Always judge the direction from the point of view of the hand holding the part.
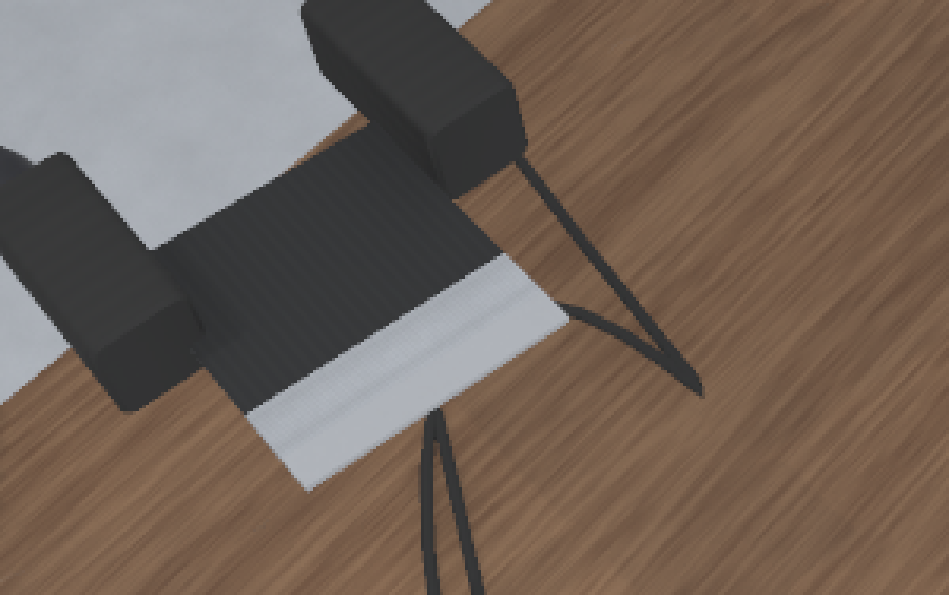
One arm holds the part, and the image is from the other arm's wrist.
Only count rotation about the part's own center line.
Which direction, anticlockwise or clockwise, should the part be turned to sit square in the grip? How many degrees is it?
Clockwise, 3°
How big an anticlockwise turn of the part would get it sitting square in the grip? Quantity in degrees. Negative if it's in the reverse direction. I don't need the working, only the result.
-3
